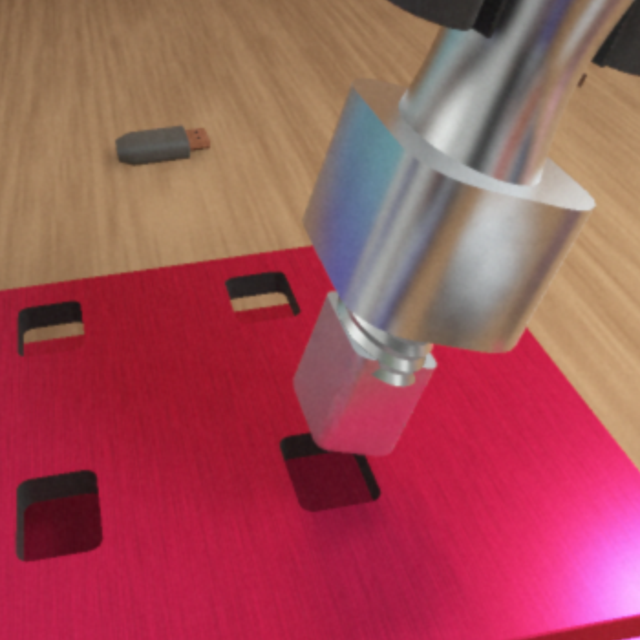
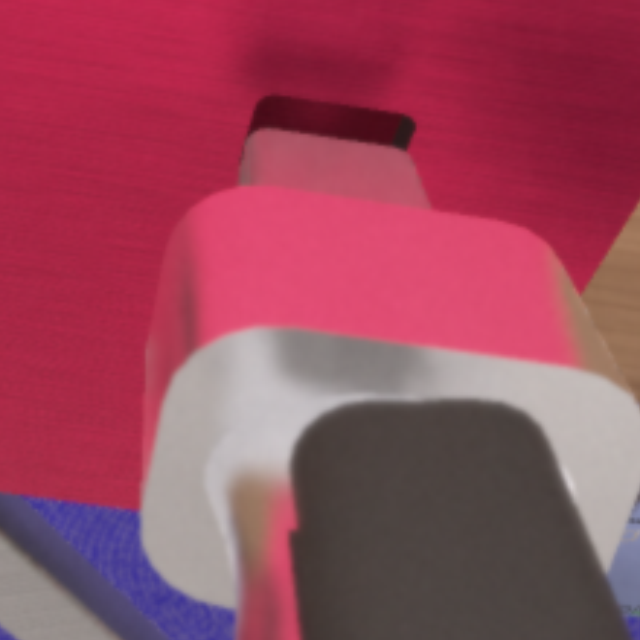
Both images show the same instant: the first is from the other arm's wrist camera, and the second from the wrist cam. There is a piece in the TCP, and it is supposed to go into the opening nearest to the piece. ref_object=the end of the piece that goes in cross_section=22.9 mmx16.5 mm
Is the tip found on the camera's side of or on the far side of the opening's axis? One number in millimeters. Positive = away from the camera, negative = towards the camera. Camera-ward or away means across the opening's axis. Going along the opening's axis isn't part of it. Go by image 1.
2.7

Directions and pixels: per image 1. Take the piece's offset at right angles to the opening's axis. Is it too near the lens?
No

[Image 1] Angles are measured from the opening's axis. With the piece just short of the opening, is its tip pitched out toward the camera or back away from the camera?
Out toward the camera

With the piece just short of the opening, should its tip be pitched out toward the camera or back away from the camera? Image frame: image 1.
Back away from the camera

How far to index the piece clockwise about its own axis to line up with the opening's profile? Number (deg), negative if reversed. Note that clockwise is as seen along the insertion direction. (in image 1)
0

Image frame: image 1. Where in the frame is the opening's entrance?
(328, 467)

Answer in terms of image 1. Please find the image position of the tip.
(339, 418)

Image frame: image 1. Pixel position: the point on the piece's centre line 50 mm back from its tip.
(445, 185)

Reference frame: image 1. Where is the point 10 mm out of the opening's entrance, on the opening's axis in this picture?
(329, 430)

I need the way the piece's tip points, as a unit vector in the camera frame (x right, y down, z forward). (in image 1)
[-0.28, 0.76, 0.59]

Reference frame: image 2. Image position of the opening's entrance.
(326, 144)

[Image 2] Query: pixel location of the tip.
(319, 188)

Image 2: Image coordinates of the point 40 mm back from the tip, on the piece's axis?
(362, 371)

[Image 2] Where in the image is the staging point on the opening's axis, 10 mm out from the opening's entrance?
(329, 196)

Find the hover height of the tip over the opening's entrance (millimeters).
11.2 mm

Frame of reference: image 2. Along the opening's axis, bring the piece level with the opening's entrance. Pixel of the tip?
(316, 129)

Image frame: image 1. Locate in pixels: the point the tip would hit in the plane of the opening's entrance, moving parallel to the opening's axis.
(338, 458)

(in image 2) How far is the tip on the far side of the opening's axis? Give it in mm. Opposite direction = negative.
-3.1

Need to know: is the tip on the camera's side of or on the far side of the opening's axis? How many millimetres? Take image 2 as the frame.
Camera's side, 3.1 mm
